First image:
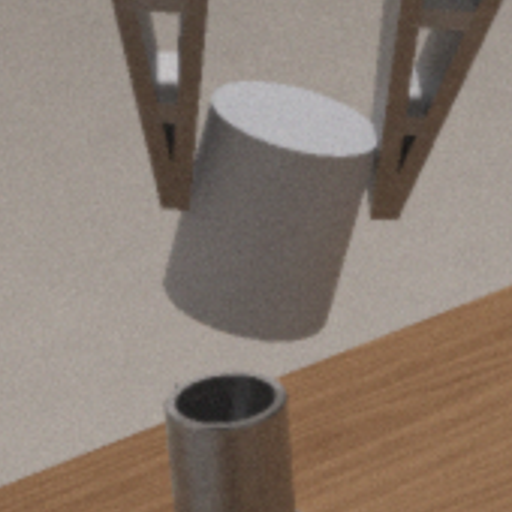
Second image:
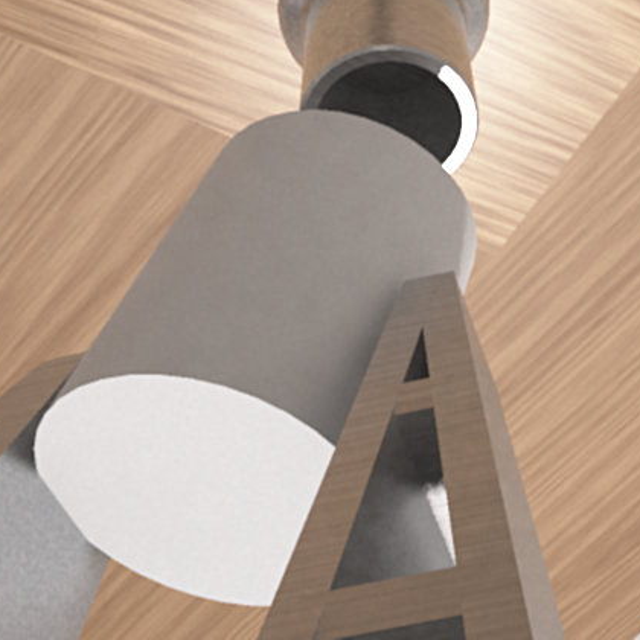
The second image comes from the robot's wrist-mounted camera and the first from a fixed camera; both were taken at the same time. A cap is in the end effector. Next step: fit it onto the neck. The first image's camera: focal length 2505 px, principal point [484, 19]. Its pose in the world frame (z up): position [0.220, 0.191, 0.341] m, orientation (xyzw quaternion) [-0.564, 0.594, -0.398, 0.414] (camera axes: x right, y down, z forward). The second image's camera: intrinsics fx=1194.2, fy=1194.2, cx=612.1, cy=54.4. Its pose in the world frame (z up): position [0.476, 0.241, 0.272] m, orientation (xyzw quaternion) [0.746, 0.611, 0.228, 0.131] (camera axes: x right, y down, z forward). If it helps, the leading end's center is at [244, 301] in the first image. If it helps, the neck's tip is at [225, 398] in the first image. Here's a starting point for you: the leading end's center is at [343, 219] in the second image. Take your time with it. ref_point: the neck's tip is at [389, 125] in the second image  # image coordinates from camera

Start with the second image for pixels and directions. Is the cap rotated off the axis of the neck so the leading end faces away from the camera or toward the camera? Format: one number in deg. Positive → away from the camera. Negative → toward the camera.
-6

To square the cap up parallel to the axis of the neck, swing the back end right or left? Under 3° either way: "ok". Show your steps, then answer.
Leading end at [343, 219]
20 mm back along its center line: [255, 400]
If it were straight, that would be at [339, 385]
The difference has a component of 86.2 px left
At about 14.39 px/mm, that's 86.2 / 14.39 = 6.0 mm
Its back end leans asin(6.0 / 20) = 17° that way, so its leading end points right
Final answer: right

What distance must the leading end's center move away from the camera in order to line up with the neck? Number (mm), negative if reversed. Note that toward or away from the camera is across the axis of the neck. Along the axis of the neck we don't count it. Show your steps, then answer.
The second image: leading end at [343, 219], neck at [389, 125]
The first image: leading end at [244, 301], neck at [225, 398]
Let g be the gap along the axis, d the offset away from the second image's camera, and s the offset to the right in the second image
s ≈ -4.2 mm
In the second image it looks 7.9 mm out along the axis: 0.52 g + 0.85 d + 0.03 s = 7.9
In the first image it looks 13.1 mm out along the axis: 0.88 g + 0.44 d + 0.16 s = 13.1
Solving: g = 15.7 mm, d = -0.2 mm
Final answer: +0.2
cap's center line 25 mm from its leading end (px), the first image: [289, 140]
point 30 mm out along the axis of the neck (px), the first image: [208, 205]
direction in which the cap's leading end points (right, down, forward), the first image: [-0.27, 0.91, 0.30]
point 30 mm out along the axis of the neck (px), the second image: [397, 330]
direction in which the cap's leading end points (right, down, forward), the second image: [0.13, -0.54, 0.83]
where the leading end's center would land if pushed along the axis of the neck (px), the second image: [345, 123]
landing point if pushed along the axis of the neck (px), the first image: [253, 401]

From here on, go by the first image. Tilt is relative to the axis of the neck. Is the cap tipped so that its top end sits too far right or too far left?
right

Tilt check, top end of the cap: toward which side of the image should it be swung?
Left
